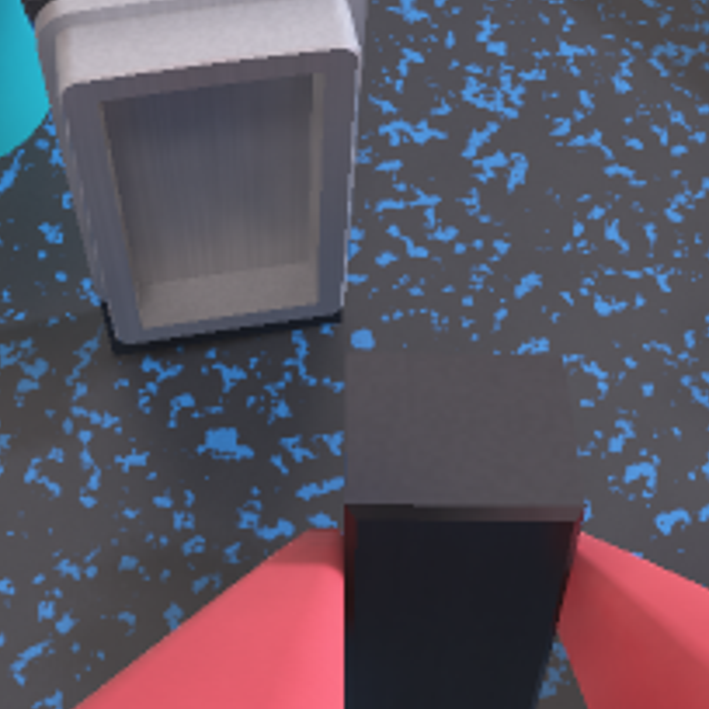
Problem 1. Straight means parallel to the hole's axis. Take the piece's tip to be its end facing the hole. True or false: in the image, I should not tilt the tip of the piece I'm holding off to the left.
False

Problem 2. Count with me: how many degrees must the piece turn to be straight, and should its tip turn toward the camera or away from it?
18 degrees, toward the camera.

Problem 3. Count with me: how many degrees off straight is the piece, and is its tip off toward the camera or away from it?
18 degrees, away from the camera.

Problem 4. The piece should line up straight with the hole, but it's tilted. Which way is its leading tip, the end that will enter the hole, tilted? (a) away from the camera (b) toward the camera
a

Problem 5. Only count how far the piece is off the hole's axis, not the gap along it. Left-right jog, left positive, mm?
18.3 mm

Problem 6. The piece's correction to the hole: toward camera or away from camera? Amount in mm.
Toward camera, 8.7 mm.
